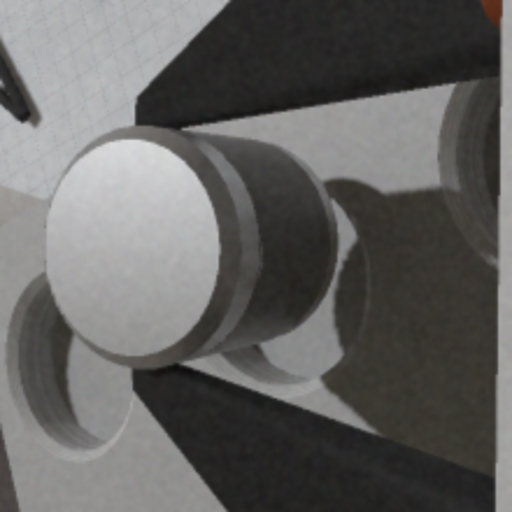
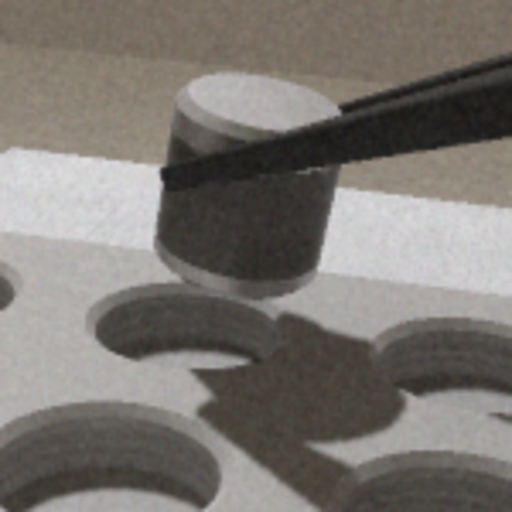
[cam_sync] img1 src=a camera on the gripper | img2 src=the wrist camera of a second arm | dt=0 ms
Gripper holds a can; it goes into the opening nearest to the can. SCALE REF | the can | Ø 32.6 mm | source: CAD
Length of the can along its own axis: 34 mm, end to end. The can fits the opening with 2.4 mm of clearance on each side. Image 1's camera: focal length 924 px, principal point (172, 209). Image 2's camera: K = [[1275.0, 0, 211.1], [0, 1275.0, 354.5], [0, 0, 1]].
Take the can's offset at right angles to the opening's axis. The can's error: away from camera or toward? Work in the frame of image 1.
Toward the camera.
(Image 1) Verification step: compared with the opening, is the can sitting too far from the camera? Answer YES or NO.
NO
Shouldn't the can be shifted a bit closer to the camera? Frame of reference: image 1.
No
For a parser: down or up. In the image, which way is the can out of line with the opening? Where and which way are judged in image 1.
up
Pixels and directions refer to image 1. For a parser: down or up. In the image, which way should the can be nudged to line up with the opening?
down
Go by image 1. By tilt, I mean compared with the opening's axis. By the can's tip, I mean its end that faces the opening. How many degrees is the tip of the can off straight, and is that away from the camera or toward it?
8.2°, away from the camera
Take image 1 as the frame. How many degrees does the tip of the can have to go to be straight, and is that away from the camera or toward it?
8.2°, toward the camera
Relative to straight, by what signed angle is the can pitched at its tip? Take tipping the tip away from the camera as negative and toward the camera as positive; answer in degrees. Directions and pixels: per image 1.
-8.2°
